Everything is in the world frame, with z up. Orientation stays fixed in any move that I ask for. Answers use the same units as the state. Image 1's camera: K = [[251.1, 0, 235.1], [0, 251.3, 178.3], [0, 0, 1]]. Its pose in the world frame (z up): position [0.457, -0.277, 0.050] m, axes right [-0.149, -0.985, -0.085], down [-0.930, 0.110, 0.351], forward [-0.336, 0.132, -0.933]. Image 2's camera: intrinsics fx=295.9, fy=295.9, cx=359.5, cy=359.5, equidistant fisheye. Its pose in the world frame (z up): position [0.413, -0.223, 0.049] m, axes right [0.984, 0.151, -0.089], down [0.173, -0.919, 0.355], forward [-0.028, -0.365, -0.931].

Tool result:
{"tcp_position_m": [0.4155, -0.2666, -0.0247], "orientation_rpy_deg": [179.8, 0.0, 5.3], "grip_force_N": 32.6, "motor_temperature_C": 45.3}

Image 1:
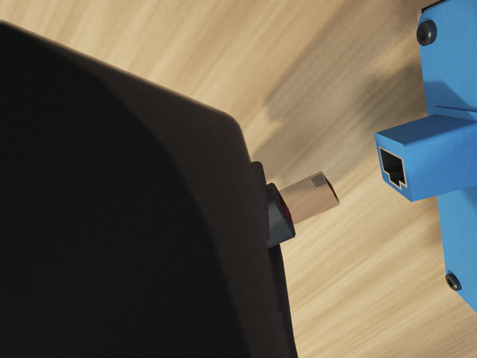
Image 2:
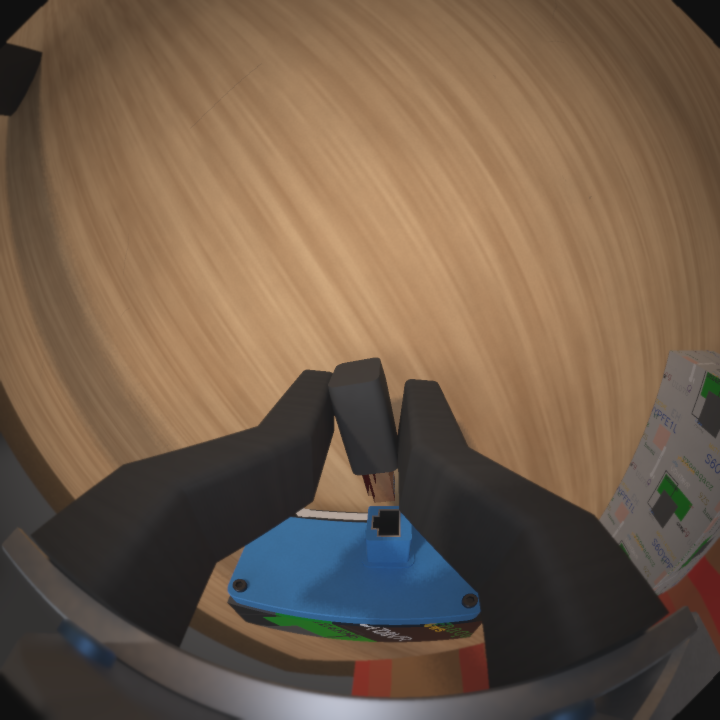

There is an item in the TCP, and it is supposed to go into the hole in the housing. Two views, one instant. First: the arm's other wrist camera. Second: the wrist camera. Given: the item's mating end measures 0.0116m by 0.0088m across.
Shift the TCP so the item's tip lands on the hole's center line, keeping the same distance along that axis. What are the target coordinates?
[0.4170, -0.2663, -0.0236]
